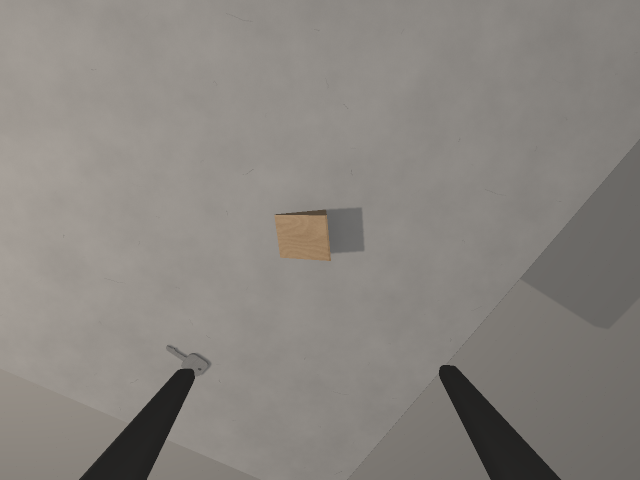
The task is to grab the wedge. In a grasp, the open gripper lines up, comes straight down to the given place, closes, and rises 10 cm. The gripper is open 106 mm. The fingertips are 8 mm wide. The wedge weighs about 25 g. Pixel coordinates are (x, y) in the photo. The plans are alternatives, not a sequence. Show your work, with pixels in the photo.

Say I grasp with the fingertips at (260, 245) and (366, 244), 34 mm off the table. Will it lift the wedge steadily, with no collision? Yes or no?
Way in: clear.
Between the pads: nothing. They close 7 mm short of it.
Answer: No

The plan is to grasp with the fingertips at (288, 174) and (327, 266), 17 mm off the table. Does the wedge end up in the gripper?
Way in: clear.
The fingers overlap it by 10 mm from their tips.
Width at the pads: 49 mm
Once gripped, the pads press on it about 10° from head-on.
Weight: about 25 g
Center of mass: (309, 235), 8 mm horizontally from the middle of where it's gripped
The pads can hold that.
Answer: Yes
